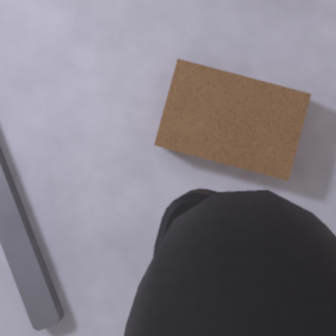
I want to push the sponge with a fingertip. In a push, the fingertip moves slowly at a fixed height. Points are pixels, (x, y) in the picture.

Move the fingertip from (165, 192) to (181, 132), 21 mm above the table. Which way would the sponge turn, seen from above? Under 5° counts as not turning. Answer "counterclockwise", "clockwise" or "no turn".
clockwise

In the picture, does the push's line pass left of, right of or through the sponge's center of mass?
Left of it

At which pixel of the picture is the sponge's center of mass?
(233, 120)

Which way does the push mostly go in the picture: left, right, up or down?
up
